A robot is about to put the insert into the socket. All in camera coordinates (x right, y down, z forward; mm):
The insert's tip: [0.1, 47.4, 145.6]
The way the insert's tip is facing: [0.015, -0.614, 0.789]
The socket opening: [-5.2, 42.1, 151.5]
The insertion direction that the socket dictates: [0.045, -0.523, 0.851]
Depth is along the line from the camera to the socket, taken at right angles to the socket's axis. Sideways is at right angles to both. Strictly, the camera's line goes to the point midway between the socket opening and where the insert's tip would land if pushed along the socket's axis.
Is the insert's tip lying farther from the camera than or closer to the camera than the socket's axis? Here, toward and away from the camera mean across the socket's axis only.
farther

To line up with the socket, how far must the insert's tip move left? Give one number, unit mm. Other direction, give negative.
+5.8

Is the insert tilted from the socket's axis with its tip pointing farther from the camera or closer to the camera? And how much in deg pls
closer, 6.2 degrees

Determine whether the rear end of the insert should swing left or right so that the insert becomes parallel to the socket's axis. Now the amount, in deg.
left, 2.1 degrees
